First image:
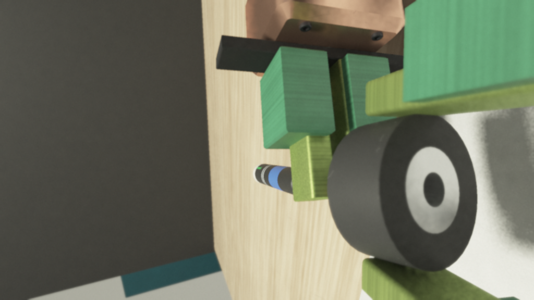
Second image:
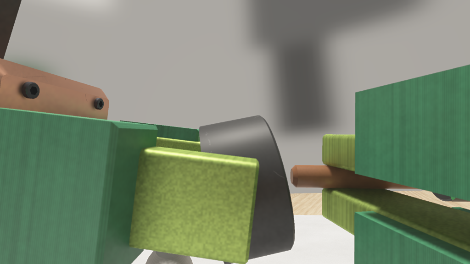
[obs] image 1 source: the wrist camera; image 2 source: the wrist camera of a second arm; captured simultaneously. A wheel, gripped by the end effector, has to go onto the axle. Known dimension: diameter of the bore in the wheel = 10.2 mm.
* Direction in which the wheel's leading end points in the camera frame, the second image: [0.98, -0.19, 0.07]
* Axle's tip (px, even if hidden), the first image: (362, 197)

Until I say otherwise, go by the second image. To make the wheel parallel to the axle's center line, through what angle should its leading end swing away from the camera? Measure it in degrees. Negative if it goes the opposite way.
-3.2

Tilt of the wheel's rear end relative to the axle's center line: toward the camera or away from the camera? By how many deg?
Toward, 3.2 degrees
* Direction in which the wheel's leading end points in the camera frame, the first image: [-0.47, 0.10, 0.88]
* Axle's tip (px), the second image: (291, 176)
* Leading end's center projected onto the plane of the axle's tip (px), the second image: (293, 179)
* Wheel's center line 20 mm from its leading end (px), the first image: (431, 189)

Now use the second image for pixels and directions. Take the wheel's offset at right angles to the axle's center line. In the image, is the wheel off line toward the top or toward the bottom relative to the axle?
Toward the bottom

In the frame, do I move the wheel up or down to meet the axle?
up
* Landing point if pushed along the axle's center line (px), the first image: (364, 186)

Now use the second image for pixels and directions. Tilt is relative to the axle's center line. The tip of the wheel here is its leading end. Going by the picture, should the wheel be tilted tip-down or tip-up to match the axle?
tip-down

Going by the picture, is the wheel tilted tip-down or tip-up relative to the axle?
tip-up
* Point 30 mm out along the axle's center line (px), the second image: (208, 175)
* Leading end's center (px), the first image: (376, 188)
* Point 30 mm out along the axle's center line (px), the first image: (427, 212)

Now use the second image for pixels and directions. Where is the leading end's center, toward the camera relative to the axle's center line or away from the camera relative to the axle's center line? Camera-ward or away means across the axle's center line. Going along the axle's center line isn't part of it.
Toward

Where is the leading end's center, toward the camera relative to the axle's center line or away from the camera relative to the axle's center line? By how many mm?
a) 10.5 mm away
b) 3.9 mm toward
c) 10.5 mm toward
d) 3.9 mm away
b
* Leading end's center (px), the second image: (272, 179)
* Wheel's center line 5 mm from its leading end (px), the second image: (258, 182)
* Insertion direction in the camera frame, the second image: [1.00, 0.01, -0.02]

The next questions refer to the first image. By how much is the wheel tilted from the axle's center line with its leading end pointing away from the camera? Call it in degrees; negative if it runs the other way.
-10.4

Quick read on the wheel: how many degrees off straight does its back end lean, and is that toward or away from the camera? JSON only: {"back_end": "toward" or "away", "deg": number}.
{"back_end": "away", "deg": 10.4}
